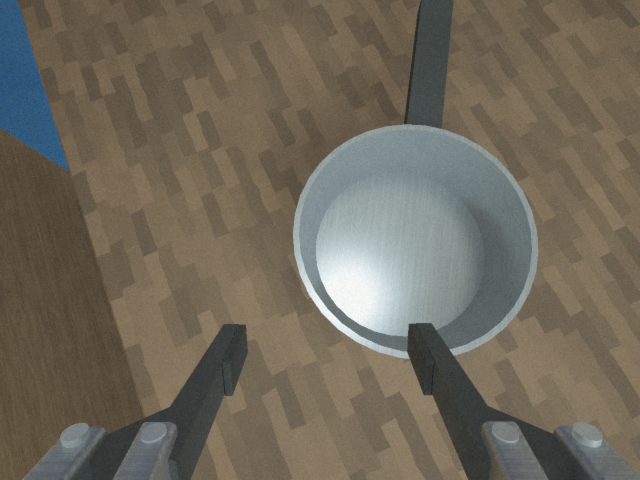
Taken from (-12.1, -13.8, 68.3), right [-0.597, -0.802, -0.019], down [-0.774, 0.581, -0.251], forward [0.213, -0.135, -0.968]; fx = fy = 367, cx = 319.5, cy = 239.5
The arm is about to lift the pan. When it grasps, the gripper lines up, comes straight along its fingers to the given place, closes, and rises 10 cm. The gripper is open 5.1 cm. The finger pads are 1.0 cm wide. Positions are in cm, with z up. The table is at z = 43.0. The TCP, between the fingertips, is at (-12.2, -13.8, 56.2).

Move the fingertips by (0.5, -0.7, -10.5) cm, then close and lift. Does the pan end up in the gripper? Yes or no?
No

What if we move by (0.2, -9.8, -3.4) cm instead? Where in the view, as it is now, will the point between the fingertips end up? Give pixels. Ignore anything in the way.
(499, 197)

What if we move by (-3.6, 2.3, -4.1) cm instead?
(335, 447)

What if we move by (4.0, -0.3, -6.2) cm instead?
(284, 268)

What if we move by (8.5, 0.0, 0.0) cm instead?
(188, 145)
